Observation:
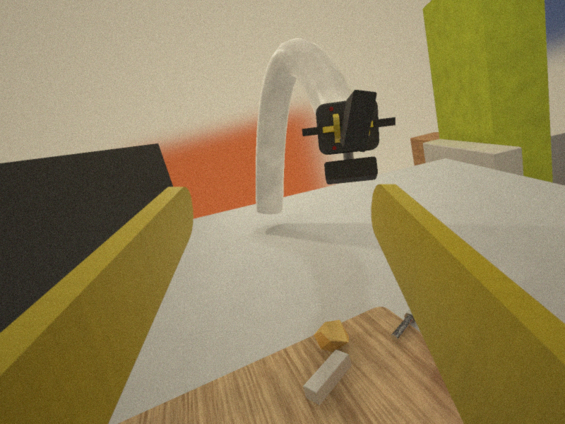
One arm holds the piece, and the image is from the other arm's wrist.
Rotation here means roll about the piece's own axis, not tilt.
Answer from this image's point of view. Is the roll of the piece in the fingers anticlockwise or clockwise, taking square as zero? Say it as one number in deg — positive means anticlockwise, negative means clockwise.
-14
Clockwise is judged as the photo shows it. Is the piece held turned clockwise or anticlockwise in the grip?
Clockwise
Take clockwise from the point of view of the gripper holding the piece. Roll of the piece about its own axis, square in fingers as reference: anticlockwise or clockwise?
Anticlockwise
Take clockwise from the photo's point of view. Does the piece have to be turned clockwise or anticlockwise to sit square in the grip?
Anticlockwise
